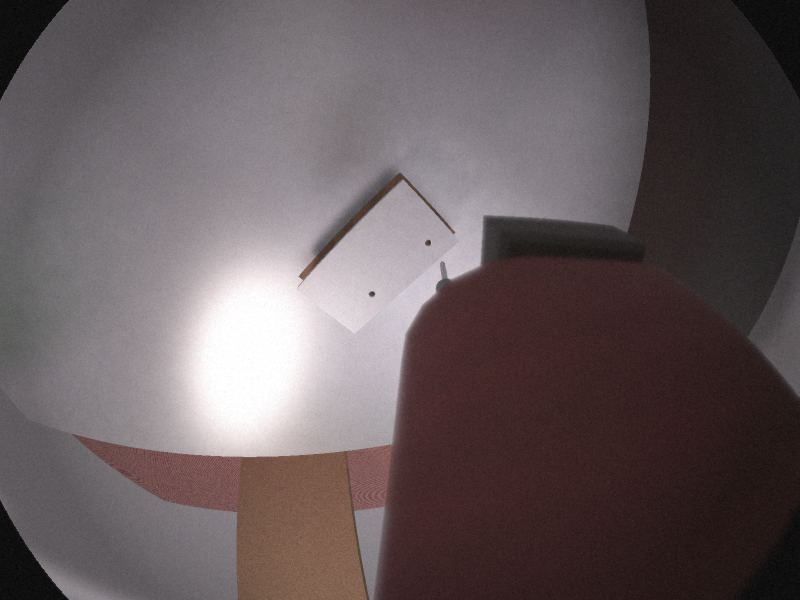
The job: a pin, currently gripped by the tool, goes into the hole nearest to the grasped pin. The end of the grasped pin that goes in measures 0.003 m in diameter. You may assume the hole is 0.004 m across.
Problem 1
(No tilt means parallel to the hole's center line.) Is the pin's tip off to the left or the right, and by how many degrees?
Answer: The right, 10°
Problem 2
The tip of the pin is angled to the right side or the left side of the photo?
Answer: It is angled to the right side.
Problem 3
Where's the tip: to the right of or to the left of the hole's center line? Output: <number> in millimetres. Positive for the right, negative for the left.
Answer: 1
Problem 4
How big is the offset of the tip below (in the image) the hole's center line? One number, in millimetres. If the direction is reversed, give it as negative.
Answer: 0
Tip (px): (441, 261)
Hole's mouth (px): (428, 242)
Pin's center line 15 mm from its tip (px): (443, 271)
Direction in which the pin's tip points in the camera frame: [0.08, -0.49, 0.87]
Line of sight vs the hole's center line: 21°
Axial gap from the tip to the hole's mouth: 36 mm
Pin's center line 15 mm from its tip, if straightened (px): (448, 271)
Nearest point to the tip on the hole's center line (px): (440, 261)
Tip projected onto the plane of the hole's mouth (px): (429, 242)
